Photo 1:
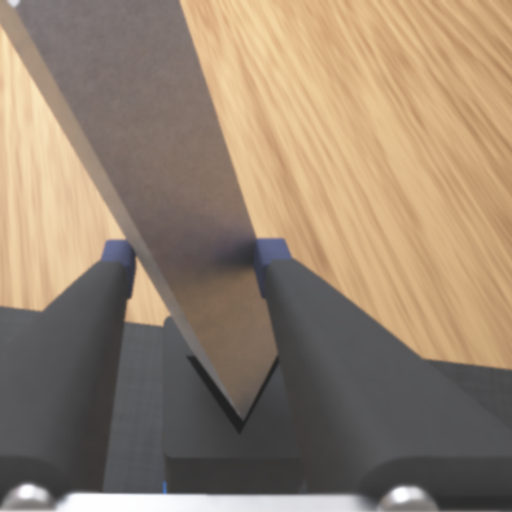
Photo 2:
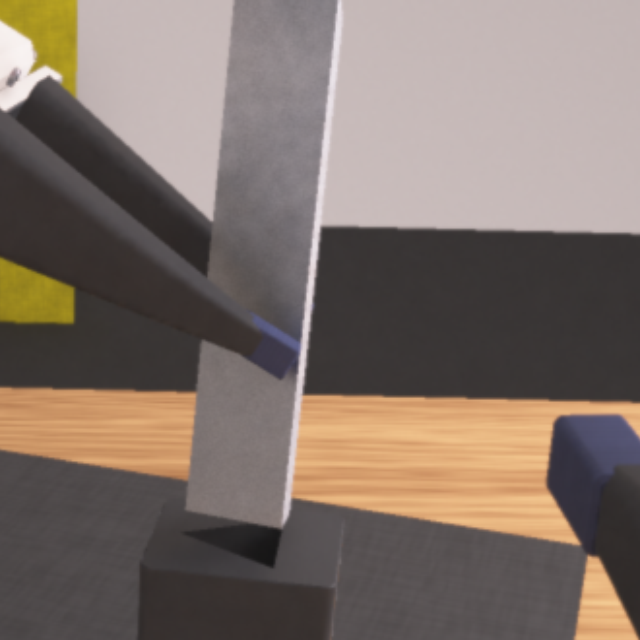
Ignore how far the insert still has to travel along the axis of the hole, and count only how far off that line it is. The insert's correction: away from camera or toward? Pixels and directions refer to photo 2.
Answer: Away from the camera.
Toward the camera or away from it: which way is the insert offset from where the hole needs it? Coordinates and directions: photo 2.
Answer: Toward
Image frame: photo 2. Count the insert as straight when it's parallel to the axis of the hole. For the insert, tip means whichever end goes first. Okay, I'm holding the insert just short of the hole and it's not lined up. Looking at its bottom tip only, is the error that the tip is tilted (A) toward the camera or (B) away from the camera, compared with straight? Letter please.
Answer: A
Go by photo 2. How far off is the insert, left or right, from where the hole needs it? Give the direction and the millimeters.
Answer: 1 mm right
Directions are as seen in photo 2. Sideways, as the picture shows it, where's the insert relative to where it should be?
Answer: Too far right
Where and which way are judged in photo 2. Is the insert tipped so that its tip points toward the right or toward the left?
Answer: Its tip points toward the left.
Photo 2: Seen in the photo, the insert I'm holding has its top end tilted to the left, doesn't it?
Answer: No
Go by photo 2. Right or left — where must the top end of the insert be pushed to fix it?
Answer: It must be pushed to the left.
